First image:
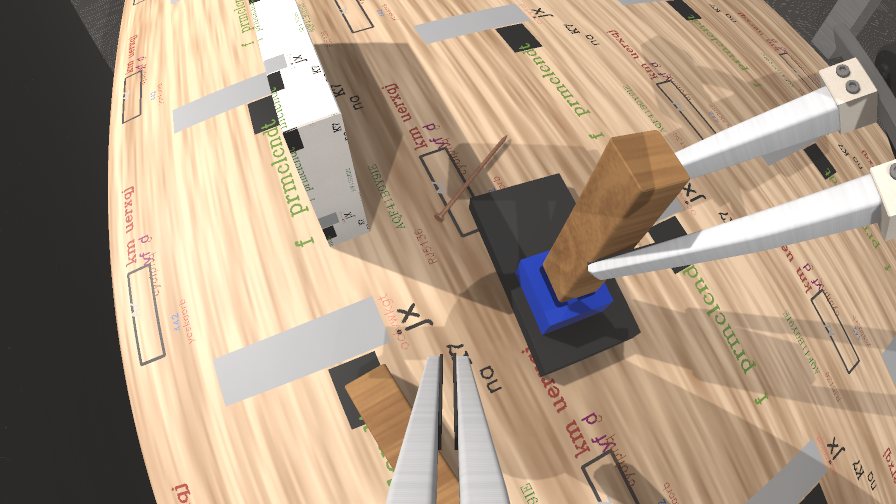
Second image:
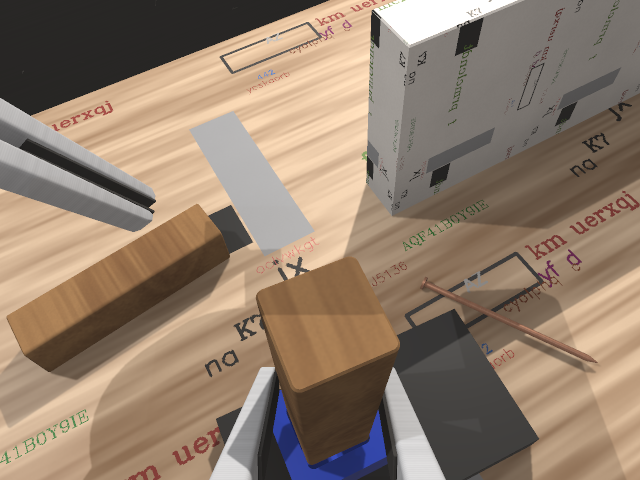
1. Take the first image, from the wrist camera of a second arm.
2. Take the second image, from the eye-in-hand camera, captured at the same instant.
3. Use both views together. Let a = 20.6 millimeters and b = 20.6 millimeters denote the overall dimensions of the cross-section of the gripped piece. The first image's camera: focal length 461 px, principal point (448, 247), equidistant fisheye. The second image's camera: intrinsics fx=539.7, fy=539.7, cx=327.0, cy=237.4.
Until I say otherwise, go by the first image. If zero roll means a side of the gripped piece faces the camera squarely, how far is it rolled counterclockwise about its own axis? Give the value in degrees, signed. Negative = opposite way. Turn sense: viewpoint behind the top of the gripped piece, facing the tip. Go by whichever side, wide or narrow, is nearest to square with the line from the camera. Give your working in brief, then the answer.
Across its tip, its midline runs from (561, 258) to (579, 296)
Square to the camera, that would run from (552, 263) to (587, 289)
So it's rolled about 33° clockwise
So: -33

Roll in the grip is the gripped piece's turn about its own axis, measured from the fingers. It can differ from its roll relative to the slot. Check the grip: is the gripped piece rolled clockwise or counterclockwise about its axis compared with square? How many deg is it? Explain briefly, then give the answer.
Across its tip, its midline runs from (561, 258) to (579, 296)
Square in the fingers, that would run from (569, 257) to (570, 297)
So it's rolled about 23° counterclockwise
So: Counterclockwise, 23°

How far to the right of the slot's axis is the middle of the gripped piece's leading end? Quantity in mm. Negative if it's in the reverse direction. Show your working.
Tip at (570, 276), slot at (567, 280)
Gap along the axis ≈ 4.4 mm
Pushed straight in, it lands at (567, 280)
Its miss has a component of 0.0 px left
Scale that way ≈ 2.07 px/mm
Offset = 0.0 / 2.07 = 0.0 mm
So: 0.0

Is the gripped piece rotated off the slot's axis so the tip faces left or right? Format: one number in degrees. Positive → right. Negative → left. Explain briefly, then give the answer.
Tip at (570, 276)
50 mm back along its center line: (611, 218)
If it were straight, that would be at (607, 222)
The difference has a component of 4.9 px right
At about 2.56 px/mm, that's 4.9 / 2.56 = 1.9 mm
Its top leans asin(1.9 / 50) = 2° that way, so its tip points left
So: -2

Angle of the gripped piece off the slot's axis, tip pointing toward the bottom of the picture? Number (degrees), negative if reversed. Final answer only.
2

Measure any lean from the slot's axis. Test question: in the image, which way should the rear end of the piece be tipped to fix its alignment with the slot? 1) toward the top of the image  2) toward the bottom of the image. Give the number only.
2

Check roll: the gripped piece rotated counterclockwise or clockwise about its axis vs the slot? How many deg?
Clockwise, 1°
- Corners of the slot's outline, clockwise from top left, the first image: (537, 267), (577, 253), (597, 293), (556, 308)
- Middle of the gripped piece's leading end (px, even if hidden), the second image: (326, 420)
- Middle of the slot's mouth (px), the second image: (327, 424)
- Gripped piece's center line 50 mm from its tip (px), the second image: (326, 374)
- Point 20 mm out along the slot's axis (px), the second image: (324, 407)
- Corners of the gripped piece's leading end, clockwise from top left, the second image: (286, 404), (342, 379), (368, 437), (309, 464)
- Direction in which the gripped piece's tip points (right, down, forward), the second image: [0.00, 0.51, 0.86]
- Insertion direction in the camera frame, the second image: [0.04, 0.54, 0.84]
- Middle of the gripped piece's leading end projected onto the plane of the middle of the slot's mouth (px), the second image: (327, 424)
